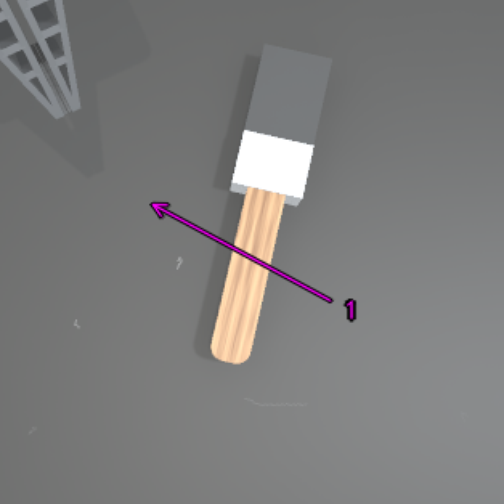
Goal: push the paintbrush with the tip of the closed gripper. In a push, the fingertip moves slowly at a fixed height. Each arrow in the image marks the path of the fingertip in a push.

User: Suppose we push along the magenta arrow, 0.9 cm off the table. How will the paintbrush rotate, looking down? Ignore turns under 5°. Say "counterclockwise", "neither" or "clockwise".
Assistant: clockwise

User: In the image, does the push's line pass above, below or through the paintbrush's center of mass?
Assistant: Below it

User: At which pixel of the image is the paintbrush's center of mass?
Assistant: (266, 187)

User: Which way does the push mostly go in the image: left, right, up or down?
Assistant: left

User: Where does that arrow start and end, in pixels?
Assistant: From (330, 300) to (153, 204)
